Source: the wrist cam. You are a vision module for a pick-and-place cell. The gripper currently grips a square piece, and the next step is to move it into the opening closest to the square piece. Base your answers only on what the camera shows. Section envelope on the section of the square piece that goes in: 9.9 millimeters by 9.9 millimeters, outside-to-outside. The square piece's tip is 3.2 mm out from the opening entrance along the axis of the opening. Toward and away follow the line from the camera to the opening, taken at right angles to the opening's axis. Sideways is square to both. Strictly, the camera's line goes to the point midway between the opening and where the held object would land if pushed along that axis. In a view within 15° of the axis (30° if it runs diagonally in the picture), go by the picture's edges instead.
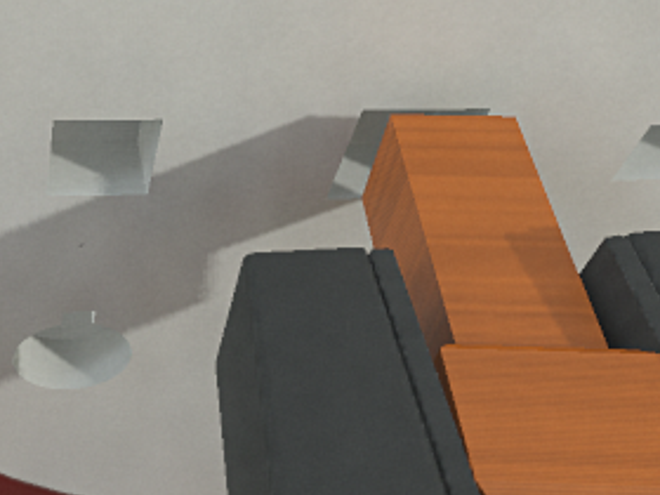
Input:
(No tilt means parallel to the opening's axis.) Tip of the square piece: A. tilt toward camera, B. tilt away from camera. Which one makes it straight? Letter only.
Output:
A
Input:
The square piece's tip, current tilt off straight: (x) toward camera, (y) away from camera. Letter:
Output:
y
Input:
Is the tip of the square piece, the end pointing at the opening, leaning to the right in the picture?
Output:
Yes
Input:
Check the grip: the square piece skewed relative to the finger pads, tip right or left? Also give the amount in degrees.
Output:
Right, 6 degrees
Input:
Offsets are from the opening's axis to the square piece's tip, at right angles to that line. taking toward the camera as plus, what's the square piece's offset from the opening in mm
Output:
+2.8 mm
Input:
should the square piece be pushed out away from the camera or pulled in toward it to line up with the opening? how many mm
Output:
pushed out away from the camera, 2.8 mm
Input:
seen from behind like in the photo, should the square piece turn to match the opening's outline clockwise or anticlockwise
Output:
clockwise
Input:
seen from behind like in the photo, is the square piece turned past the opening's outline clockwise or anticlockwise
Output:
anticlockwise
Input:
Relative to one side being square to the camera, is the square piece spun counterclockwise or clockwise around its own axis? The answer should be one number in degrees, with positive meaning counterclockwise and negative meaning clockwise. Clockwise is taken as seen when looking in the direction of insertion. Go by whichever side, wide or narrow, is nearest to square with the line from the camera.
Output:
-27
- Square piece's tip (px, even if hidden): (433, 153)
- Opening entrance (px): (404, 155)
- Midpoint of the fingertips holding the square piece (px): (461, 302)
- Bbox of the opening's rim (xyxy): [326, 108, 490, 198]
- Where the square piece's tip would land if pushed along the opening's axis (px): (421, 126)
